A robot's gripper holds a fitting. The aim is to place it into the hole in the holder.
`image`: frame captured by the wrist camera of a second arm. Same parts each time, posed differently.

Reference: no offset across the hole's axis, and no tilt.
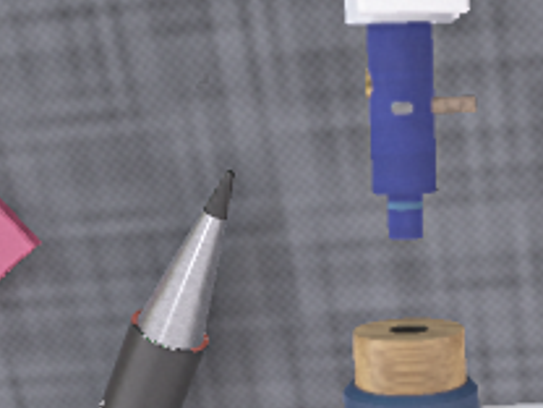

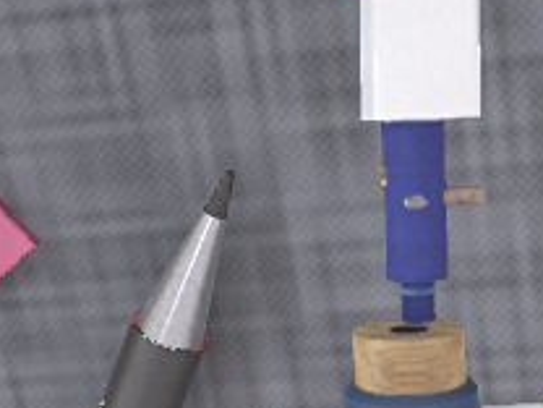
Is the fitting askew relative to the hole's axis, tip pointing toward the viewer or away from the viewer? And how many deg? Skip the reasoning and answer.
0°
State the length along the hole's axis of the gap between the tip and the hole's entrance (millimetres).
0.1

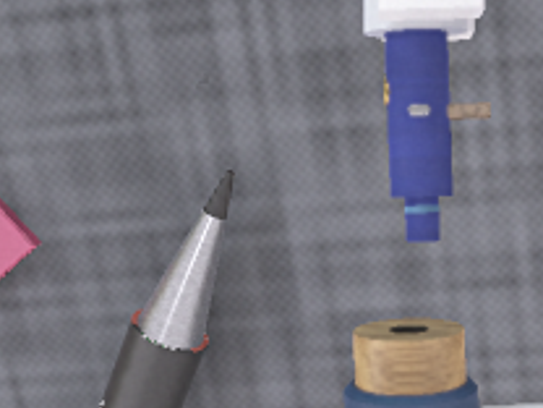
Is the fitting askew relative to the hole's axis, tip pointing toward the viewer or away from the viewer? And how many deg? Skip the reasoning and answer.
5° toward
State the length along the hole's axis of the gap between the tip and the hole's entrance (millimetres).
10.3

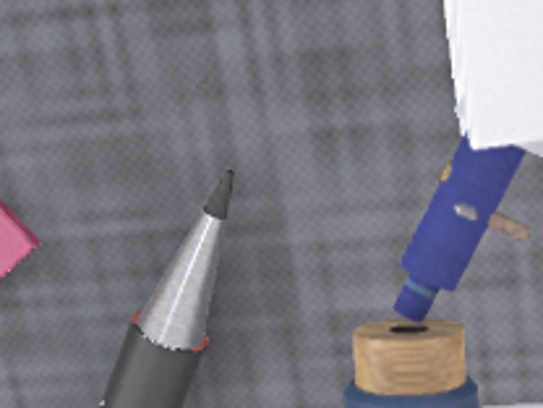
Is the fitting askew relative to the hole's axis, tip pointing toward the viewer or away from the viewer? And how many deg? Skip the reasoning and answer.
2° away
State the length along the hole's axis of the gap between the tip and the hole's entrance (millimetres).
1.1
